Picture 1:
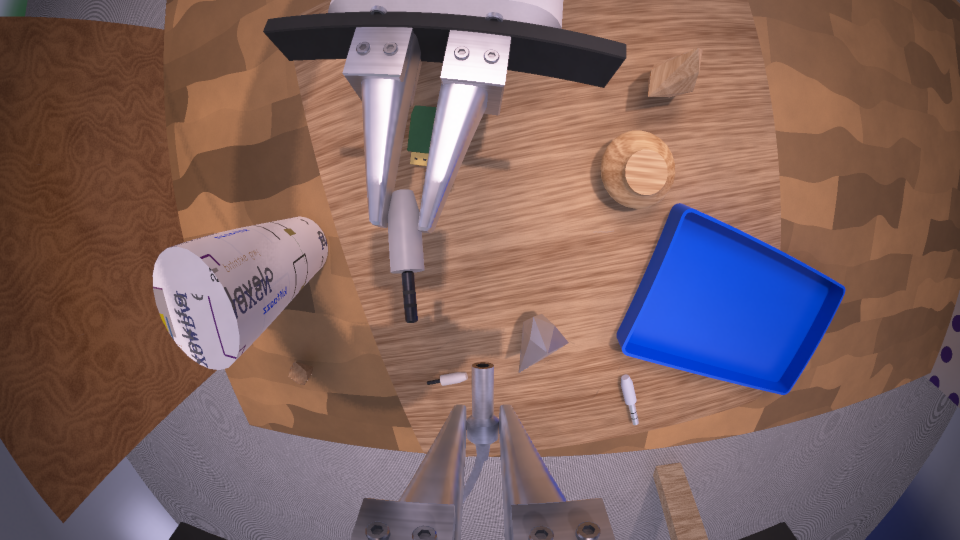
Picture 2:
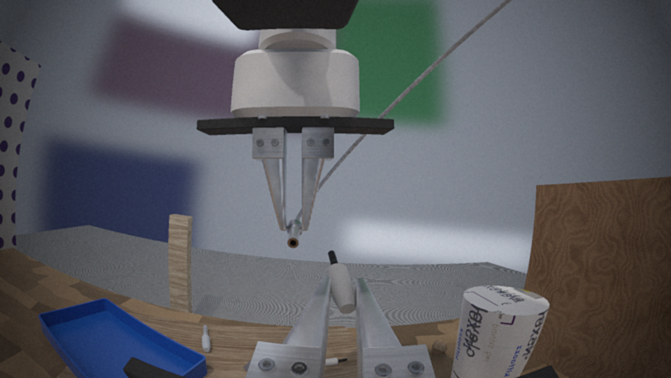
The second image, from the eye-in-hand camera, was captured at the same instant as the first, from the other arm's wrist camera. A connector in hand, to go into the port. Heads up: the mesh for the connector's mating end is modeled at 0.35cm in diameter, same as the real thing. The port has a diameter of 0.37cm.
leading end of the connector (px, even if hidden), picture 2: [331, 252]
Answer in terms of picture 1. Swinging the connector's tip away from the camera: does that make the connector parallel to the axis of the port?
yes
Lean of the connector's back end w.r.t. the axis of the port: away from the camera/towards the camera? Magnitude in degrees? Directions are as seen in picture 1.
away, 9°
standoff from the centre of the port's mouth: 0.0120 m
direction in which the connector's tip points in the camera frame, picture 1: [0.10, 0.99, -0.11]
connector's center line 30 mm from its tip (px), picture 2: [344, 297]
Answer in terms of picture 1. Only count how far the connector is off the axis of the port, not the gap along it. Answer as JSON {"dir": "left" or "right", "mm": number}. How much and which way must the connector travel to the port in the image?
{"dir": "right", "mm": 19.1}
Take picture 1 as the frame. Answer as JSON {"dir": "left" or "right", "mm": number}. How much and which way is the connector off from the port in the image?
{"dir": "left", "mm": 19.1}
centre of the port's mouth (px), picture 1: [482, 365]
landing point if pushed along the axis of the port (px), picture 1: [413, 365]
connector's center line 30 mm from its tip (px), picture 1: [403, 214]
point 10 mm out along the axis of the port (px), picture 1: [482, 330]
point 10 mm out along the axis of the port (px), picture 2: [291, 252]
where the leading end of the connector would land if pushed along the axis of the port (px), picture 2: [329, 241]
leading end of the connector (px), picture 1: [411, 322]
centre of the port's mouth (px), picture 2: [293, 243]
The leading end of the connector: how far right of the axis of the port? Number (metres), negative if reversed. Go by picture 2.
+0.0191
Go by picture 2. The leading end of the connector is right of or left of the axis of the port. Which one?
right
